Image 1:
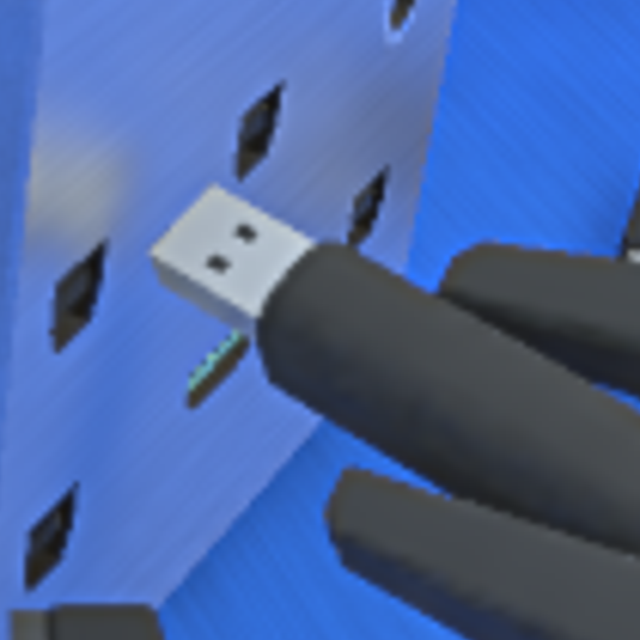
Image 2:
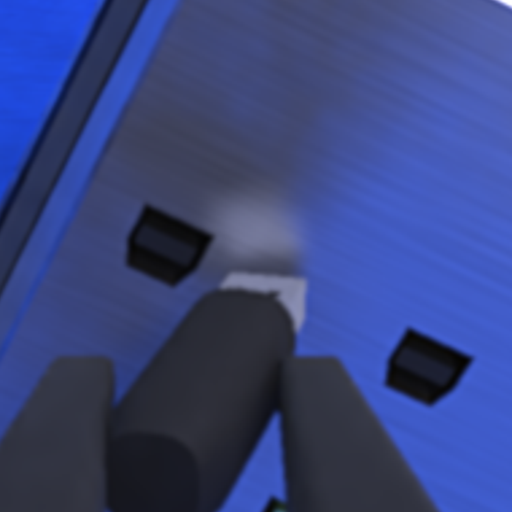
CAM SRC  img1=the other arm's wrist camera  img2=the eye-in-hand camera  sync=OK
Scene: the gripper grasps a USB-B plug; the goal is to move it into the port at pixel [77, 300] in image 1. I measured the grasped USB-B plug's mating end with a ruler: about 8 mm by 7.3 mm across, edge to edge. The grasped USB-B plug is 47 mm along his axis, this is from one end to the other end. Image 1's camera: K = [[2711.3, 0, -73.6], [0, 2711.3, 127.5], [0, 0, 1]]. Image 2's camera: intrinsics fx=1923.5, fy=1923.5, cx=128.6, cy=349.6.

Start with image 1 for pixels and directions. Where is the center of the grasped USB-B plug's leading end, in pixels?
(187,243)
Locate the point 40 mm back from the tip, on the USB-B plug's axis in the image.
(601,488)
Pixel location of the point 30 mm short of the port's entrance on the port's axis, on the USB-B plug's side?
(431,444)
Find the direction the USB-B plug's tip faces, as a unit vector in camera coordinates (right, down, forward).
[-0.69, -0.42, 0.59]
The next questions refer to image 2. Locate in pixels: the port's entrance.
(164,248)
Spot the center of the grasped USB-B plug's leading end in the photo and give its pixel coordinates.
(267,307)
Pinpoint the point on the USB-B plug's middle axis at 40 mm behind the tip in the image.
(171,454)
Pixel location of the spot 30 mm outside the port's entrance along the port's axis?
(150,378)
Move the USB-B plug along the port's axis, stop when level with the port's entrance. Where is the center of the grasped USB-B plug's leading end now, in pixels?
(267,294)
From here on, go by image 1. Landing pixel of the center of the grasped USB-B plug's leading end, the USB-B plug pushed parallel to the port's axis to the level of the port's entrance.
(152,229)
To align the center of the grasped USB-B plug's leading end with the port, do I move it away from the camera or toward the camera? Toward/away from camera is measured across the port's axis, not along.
Toward
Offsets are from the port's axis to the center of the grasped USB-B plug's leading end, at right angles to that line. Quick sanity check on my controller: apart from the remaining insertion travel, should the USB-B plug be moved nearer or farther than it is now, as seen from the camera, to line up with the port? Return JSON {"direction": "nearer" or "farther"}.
{"direction": "nearer"}
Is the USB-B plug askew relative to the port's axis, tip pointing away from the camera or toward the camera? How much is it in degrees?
Away, 11.1°
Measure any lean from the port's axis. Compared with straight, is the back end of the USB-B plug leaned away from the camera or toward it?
Toward the camera
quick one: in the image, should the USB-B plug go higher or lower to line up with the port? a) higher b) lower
b
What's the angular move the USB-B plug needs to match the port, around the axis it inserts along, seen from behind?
26.7 degrees clockwise
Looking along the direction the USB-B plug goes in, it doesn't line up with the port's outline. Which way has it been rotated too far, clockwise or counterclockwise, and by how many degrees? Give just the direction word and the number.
counterclockwise 26.7
